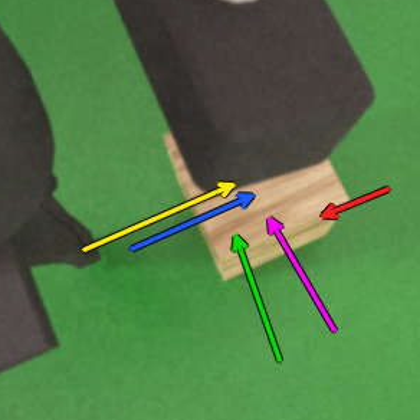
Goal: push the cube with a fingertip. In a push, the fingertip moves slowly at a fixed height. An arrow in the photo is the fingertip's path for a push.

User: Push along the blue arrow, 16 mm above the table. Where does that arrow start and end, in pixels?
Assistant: From (132, 248) to (251, 196)

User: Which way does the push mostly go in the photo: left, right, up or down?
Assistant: right

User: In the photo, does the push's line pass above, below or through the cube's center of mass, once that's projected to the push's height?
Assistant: Through it

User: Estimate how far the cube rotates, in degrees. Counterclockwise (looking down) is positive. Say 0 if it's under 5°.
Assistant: 0
